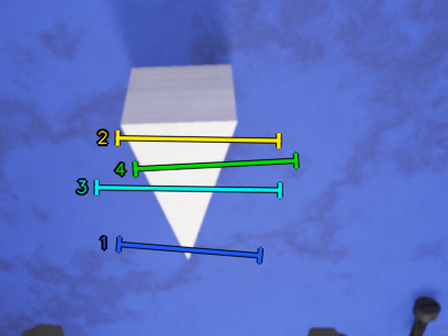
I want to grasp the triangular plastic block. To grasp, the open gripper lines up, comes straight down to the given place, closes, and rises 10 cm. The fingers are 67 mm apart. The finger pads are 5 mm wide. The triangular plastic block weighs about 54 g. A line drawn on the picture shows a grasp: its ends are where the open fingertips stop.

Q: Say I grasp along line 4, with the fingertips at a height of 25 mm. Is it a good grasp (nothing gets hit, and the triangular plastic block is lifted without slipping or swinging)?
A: Yes
